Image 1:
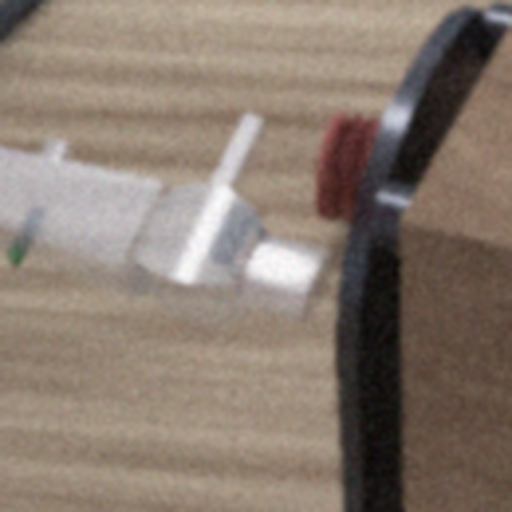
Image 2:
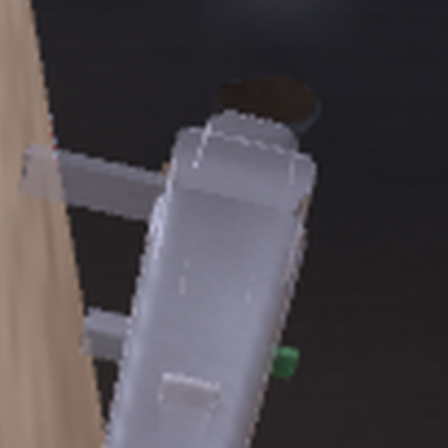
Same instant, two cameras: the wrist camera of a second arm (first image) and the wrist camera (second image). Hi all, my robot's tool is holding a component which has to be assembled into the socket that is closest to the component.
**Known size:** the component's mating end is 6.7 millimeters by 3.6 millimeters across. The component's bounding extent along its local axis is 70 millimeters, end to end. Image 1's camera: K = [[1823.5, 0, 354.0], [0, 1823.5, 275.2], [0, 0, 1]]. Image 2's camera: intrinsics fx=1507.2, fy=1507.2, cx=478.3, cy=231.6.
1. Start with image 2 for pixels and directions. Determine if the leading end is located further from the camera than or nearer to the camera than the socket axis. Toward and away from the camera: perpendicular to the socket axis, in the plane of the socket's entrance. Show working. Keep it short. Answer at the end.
Image 2: leading end at [252, 138], socket at [265, 107]
Image 1: leading end at [317, 288], socket at [417, 330]
Let g be the gap along the axis, d the offset away from image 2's camera, and s the offset to the right in image 2
s ≈ -0.5 mm
In image 2 it looks 2.4 mm out along the axis: 0.44 g + 0.9 d = 2.4
In image 1 it looks 8.8 mm out along the axis: 0.97 g - 0.22 d + 0.11 s = 8.8
Solving: g = 8.8 mm, d = -1.6 mm
So: Nearer
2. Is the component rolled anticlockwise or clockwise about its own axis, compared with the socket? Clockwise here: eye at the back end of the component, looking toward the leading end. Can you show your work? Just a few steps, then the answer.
Across its leading end, its midline runs from [206, 127] to [296, 149]
Matched to the socket, that would run from [206, 139] to [297, 137]
So it's rolled about 17° clockwise
So: Clockwise
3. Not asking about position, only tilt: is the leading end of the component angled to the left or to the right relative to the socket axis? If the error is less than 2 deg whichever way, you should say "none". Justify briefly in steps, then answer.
Leading end at [252, 138]
30 mm back along its center line: [191, 382]
If it were straight, that would be at [198, 383]
The difference has a component of 7.0 px to the left
At about 18.31 px/mm, that's 7.0 / 18.31 = 0.4 mm
Its back end leans asin(0.4 / 30) = 1° that way, so its leading end points to the right
So: none
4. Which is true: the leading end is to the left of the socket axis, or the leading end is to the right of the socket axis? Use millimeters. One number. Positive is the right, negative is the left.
-0.5
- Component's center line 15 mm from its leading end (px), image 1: [155, 242]
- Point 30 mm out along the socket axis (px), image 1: [92, 241]
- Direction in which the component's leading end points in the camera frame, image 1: [0.92, 0.26, -0.30]
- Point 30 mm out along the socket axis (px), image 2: [221, 320]
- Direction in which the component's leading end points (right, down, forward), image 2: [-0.02, -0.50, 0.86]
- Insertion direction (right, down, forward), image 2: [-0.03, -0.51, 0.86]
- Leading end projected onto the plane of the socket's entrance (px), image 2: [263, 86]
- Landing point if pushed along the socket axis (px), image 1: [417, 315]
